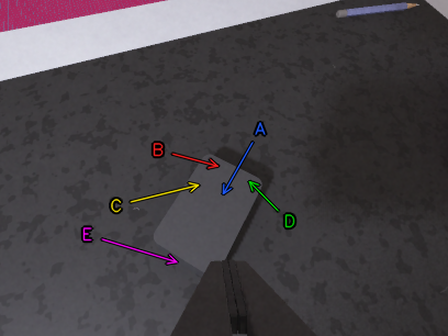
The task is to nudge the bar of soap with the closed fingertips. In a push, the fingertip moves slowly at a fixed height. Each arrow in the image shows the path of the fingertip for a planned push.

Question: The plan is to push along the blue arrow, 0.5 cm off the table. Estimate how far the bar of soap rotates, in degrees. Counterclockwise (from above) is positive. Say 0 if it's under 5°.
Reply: 0
